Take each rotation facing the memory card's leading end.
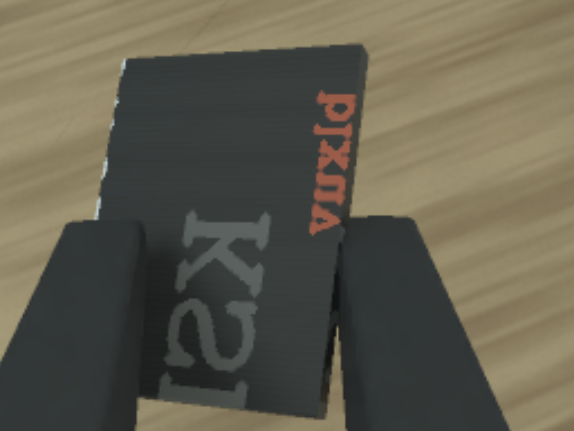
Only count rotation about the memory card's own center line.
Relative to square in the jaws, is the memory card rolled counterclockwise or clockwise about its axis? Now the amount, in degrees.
Clockwise, 23°
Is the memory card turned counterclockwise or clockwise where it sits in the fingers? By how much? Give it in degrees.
Clockwise, 23°
